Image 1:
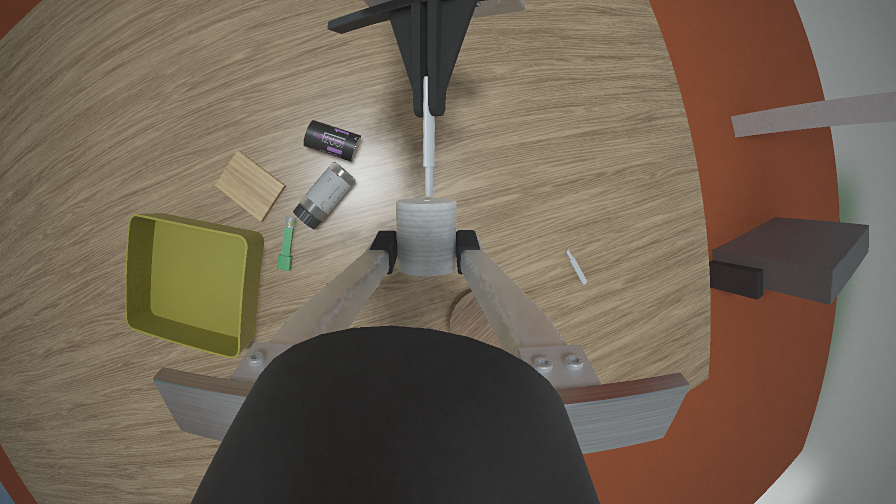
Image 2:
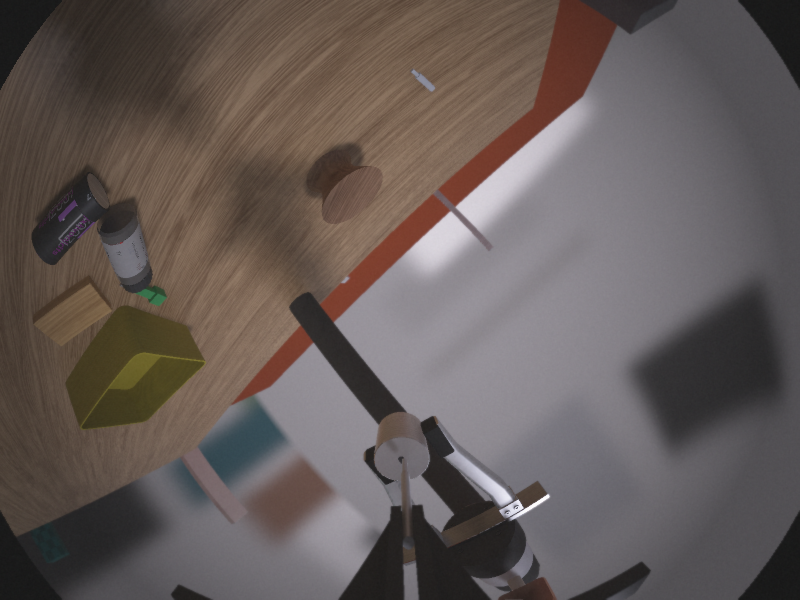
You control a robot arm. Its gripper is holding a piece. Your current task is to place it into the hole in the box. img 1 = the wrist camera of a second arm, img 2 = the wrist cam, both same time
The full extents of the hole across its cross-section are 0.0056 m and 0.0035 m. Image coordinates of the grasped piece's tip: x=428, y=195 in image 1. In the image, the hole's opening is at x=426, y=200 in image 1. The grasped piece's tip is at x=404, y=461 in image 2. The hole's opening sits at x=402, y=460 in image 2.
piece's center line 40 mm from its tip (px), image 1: x=429, y=116
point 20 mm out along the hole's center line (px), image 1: x=426, y=160
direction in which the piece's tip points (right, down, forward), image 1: [-0.01, 0.97, 0.25]
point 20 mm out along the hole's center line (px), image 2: x=403, y=481
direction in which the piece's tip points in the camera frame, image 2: [-0.01, 0.00, 1.00]
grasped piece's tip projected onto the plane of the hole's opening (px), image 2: x=404, y=459
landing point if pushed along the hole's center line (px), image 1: x=428, y=200
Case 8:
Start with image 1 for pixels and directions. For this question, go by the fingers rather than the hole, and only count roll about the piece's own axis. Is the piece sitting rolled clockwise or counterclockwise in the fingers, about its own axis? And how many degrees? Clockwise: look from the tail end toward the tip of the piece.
Unclear from this view: probably between 9° clockwise and 21° counterclockwise. I'd look again from closer, or from another side.
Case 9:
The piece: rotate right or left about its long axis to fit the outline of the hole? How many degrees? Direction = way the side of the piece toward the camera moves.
Hard to tell from this view: somewhere between 11° right and 41° right. A closer look or another angle would help.
